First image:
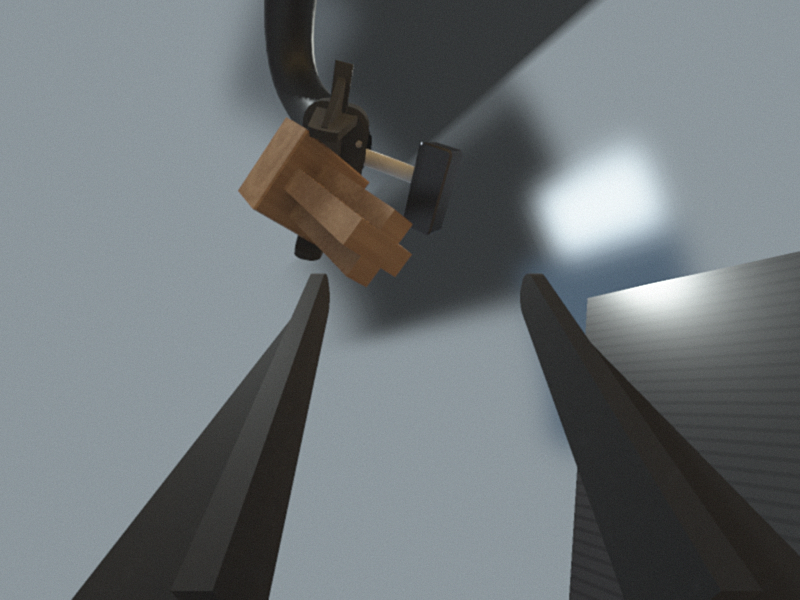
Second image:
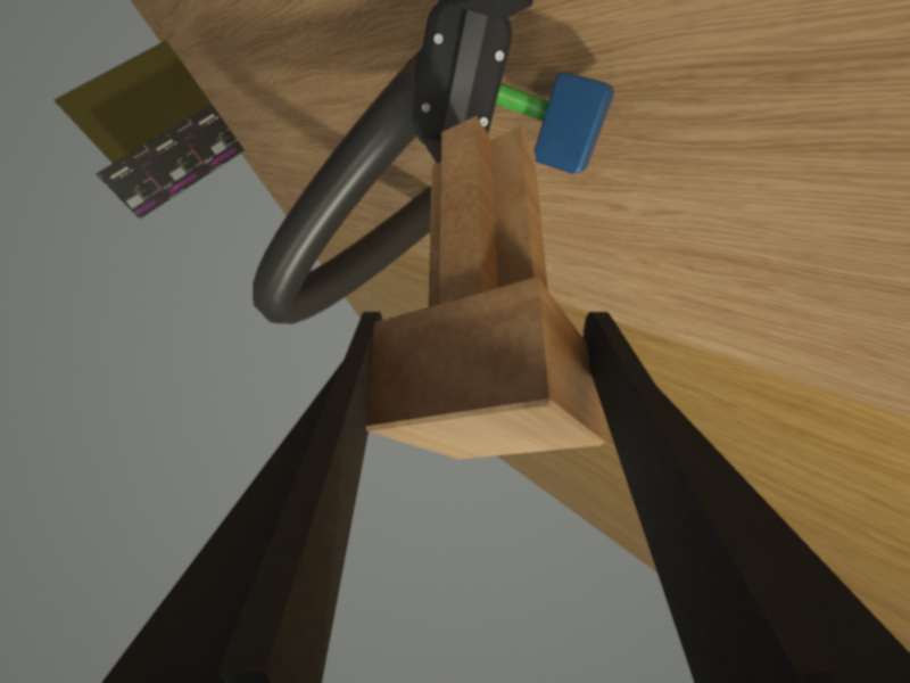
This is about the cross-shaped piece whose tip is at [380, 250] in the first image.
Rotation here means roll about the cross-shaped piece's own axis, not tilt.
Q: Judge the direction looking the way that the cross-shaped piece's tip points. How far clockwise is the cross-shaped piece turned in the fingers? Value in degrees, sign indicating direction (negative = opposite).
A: -30
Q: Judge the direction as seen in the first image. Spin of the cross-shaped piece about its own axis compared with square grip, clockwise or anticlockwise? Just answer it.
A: Clockwise
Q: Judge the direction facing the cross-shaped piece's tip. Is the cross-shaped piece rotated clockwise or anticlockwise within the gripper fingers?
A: Clockwise
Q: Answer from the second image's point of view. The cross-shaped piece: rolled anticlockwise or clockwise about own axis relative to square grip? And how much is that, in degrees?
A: Anticlockwise, 30°
